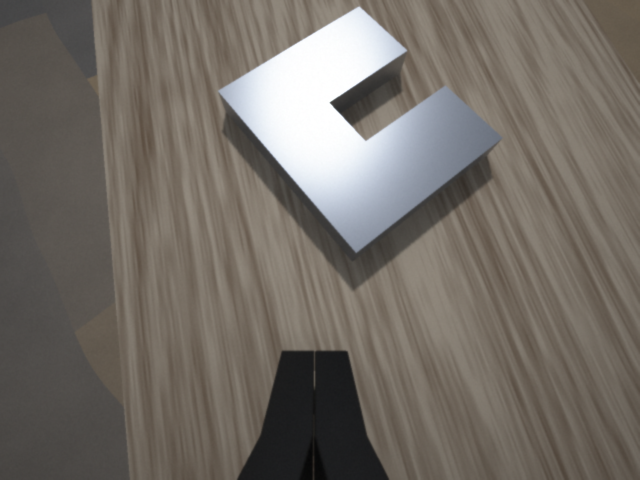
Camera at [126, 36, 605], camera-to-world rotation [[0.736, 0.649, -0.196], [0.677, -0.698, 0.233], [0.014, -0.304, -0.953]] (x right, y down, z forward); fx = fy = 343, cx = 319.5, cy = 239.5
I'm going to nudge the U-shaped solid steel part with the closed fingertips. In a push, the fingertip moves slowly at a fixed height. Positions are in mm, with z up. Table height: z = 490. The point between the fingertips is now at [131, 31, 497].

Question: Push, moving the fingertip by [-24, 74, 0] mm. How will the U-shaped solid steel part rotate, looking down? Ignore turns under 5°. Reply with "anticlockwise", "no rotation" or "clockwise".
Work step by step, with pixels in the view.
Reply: The push goes from [314, 372] to [406, 161].
In the view, it goes mostly up.
The center of mass is at [350, 127].
The push's line passes right of the center of mass.
Pushing up, right of the center of mass, turns it counterclockwise.
Answer: anticlockwise

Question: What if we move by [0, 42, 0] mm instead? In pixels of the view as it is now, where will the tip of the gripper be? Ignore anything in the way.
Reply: [403, 269]

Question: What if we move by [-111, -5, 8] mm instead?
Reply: [59, 142]

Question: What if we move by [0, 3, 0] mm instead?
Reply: [320, 365]
